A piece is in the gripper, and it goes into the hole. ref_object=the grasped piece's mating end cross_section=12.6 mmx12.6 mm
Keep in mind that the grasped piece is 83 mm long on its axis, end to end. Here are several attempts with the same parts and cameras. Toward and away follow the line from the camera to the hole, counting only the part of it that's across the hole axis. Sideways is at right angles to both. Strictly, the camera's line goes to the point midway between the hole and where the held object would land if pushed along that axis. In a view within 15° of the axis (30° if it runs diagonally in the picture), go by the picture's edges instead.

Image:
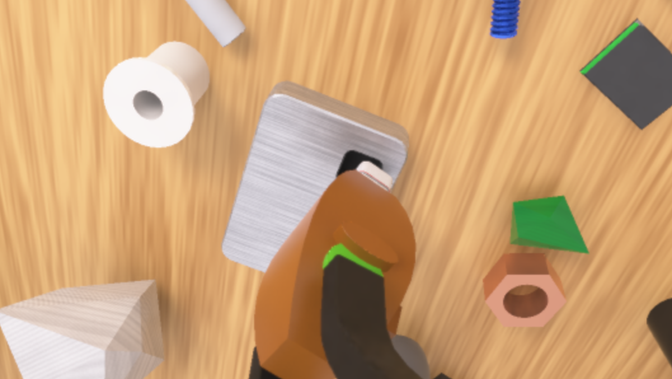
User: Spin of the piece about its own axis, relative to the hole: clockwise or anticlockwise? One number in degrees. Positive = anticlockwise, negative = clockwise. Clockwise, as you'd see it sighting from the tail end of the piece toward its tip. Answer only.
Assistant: -13
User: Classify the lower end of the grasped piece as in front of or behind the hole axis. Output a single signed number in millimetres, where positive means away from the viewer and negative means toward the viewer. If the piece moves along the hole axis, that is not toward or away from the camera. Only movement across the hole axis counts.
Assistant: 1.1
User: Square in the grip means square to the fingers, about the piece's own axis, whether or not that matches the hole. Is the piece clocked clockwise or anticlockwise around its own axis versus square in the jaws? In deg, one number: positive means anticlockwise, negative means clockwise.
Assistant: 1
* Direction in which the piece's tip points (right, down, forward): [0.25, -0.62, 0.74]

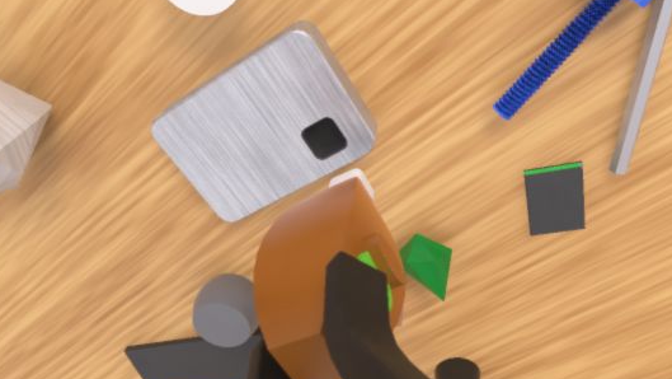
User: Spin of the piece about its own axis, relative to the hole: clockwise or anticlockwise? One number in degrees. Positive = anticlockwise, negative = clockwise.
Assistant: -3
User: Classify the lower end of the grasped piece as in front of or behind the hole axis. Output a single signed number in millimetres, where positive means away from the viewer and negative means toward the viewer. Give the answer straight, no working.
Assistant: 5.7
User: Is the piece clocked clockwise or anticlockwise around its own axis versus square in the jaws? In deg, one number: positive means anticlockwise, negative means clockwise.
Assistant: -26
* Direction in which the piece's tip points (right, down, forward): [0.15, -0.58, 0.80]

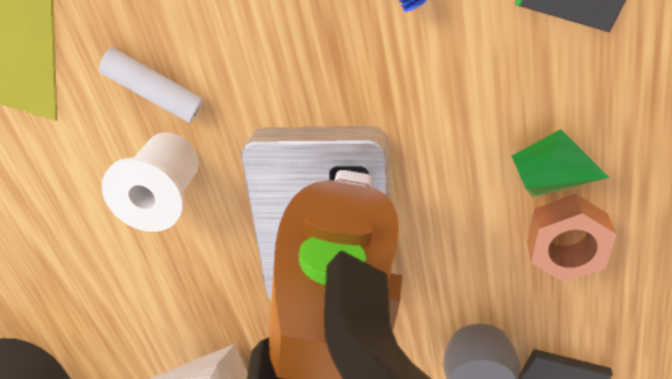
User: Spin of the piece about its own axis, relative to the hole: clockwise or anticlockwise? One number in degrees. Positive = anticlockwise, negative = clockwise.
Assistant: -11
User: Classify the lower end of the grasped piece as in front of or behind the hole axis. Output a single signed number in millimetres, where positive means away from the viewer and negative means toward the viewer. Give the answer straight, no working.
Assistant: -0.5
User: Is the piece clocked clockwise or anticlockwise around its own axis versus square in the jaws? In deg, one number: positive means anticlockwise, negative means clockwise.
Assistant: 27
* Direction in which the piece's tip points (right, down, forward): [0.15, -0.58, 0.80]

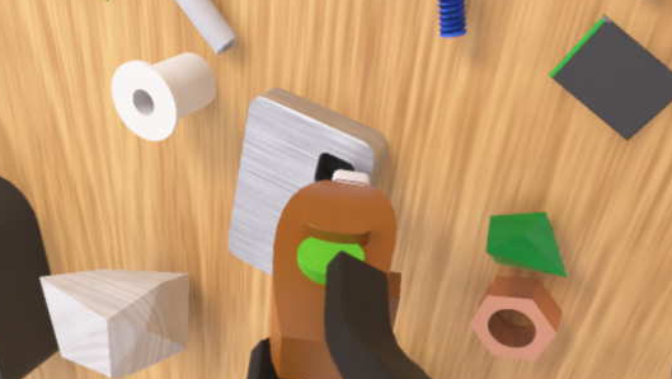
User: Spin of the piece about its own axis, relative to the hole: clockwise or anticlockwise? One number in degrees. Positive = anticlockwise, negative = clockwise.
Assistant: 8
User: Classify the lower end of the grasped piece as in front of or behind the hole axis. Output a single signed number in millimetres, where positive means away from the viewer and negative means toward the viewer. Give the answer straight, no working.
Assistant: -3.3
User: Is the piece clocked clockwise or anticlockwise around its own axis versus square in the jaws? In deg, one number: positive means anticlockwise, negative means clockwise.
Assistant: 28
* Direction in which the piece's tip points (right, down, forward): [0.14, -0.58, 0.80]

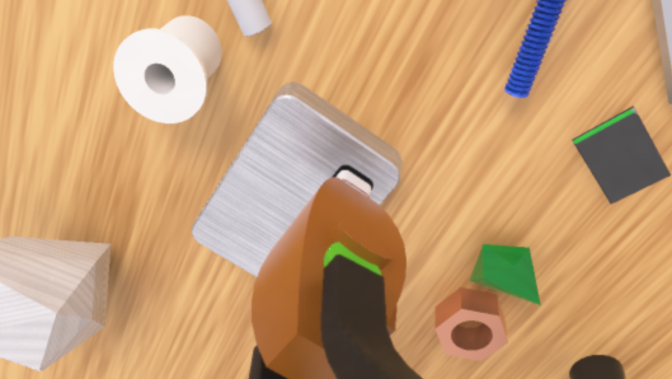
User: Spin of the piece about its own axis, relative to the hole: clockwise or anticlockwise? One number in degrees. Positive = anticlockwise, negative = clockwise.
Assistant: 0
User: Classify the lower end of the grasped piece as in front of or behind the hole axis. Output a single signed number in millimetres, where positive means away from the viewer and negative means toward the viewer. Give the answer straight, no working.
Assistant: 0.0
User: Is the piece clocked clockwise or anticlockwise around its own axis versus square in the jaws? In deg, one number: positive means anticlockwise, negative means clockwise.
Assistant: 0
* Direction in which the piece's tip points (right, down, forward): [0.14, -0.58, 0.80]

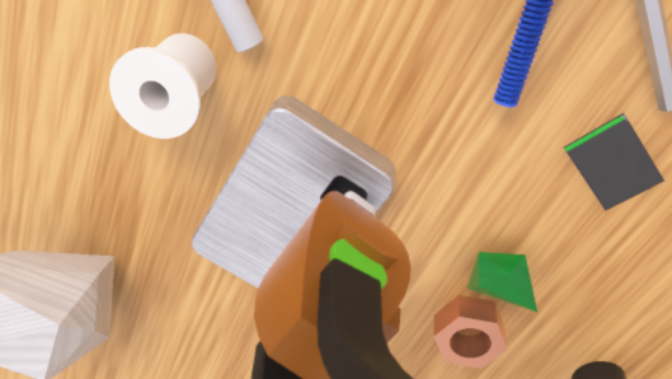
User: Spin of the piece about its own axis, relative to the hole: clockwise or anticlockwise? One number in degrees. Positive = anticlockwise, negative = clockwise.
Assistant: -2
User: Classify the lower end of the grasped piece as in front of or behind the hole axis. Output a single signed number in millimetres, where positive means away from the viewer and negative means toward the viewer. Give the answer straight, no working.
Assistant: 3.0
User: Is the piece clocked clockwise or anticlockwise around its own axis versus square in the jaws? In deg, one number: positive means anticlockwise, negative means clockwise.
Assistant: 0
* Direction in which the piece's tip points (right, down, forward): [0.15, -0.46, 0.88]

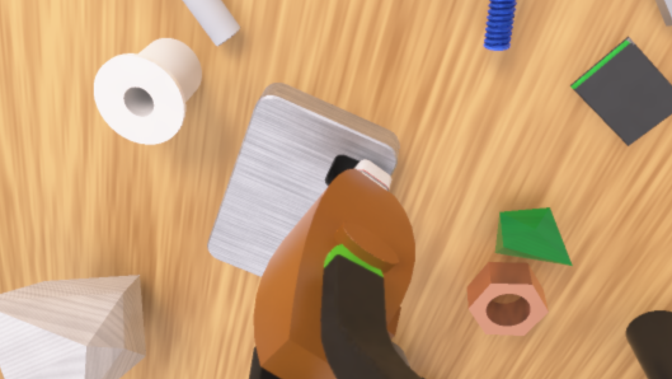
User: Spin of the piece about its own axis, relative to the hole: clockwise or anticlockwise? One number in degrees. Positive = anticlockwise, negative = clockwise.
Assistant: -11
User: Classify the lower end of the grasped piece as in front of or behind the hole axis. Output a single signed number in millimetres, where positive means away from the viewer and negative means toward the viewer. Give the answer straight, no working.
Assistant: -1.4
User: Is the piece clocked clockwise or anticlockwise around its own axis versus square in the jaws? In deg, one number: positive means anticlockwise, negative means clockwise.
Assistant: 0
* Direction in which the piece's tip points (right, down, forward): [0.24, -0.63, 0.74]

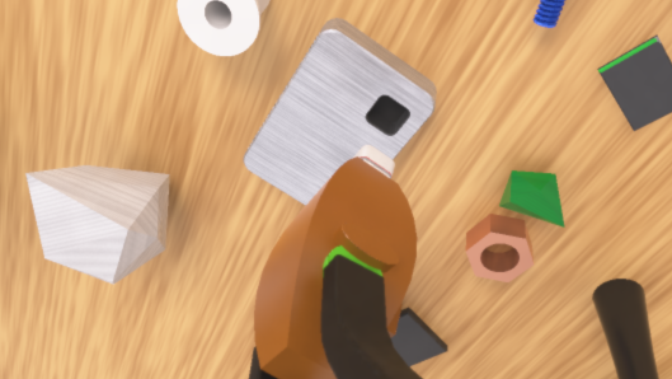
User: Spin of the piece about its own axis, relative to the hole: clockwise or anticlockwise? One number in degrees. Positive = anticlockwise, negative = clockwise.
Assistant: -1
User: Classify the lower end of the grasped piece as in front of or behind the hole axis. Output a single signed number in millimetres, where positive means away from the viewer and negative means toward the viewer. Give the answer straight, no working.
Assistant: -1.7
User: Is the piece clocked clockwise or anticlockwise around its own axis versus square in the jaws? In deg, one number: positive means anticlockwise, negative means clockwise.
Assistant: 0
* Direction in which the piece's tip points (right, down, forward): [0.25, -0.70, 0.67]
